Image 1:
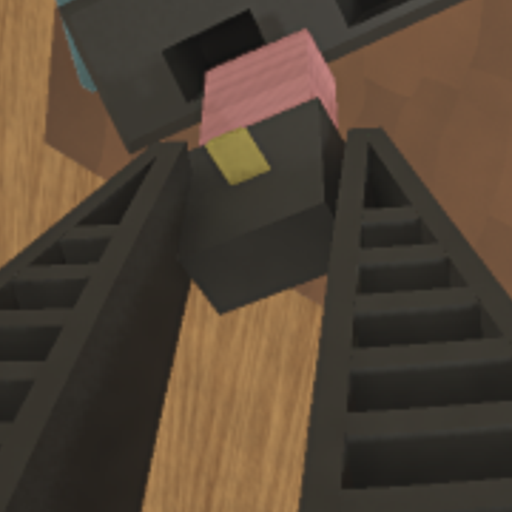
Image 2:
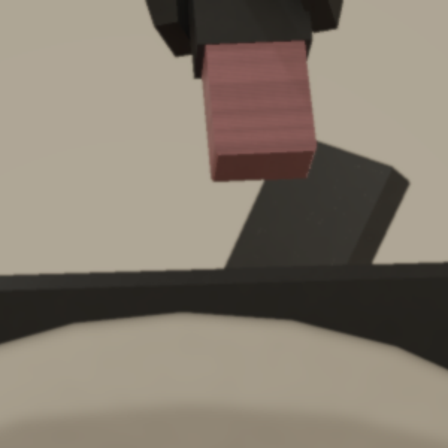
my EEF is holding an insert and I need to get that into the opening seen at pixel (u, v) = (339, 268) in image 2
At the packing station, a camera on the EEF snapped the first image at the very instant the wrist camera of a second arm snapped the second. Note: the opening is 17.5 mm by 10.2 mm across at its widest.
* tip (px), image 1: x=270, y=73
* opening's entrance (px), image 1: x=217, y=56
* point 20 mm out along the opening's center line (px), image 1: x=186, y=79
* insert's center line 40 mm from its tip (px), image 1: x=269, y=238
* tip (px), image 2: x=263, y=166
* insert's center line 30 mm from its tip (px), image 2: x=247, y=15
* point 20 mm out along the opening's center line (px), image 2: x=338, y=147
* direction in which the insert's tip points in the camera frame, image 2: [0.06, 0.96, -0.27]
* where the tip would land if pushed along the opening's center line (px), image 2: x=265, y=271
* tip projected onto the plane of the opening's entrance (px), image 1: x=291, y=53
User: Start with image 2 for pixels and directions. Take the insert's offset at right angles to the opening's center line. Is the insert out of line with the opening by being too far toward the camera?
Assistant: No
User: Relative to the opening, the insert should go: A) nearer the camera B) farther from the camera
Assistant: A
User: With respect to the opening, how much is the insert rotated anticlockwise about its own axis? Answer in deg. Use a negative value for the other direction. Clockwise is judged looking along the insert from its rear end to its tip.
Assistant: -2
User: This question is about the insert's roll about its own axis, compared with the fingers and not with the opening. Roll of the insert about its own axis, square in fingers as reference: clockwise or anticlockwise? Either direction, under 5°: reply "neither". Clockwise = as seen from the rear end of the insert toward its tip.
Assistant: anticlockwise
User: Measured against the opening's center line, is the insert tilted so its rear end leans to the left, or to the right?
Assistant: left
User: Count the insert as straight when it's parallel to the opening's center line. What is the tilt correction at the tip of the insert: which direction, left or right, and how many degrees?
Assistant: Left, 5°
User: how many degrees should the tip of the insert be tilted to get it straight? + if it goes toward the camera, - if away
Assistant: -22°
